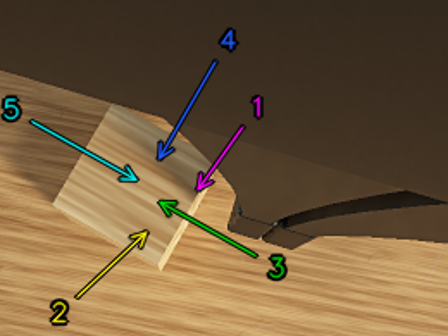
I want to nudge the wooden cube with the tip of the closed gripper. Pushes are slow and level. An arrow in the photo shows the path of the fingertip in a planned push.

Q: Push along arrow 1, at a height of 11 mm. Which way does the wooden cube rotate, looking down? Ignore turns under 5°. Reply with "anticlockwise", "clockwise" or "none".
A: clockwise
